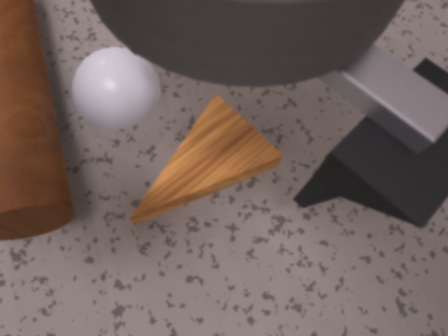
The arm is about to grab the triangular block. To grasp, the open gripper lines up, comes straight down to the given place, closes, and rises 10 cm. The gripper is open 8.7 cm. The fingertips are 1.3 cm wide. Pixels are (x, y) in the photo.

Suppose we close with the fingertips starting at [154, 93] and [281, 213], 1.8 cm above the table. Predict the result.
A finger catches its edge, and pushes it aside.
